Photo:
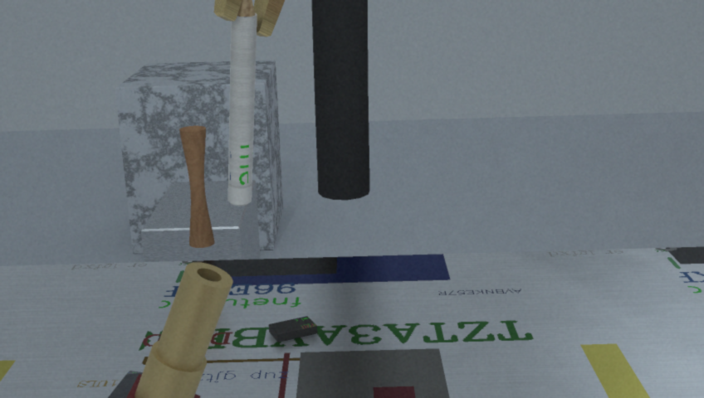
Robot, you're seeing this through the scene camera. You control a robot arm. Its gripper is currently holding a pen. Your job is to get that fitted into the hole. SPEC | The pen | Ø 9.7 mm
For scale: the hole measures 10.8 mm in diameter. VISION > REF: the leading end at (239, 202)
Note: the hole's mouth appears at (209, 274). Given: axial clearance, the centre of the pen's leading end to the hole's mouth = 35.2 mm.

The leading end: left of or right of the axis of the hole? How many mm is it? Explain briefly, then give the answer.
Leading end at (239, 202), hole at (209, 274)
Gap along the axis ≈ 35.2 mm
Pushed straight in, it lands at (212, 275)
Its miss has a component of 2.9 px right
Scale that way ≈ 2.38 px/mm
Offset = 2.9 / 2.38 = 1.2 mm
So: right, 1.2 mm

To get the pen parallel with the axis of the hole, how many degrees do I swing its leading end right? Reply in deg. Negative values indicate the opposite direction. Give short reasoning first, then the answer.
Leading end at (239, 202)
50 mm back along its center line: (242, 85)
If it were straight, that would be at (281, 90)
The difference has a component of 38.0 px left
At about 2.57 px/mm, that's 38.0 / 2.57 = 14.8 mm
Its tail end leans asin(14.8 / 50) = 17° that way, so its leading end points right
So: -17

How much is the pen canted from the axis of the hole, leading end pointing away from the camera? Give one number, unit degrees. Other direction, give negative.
6
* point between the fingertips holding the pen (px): (242, 26)
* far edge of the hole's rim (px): (211, 269)
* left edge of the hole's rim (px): (197, 270)
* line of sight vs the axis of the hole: 65°
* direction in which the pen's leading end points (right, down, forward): [-0.07, 0.91, 0.42]
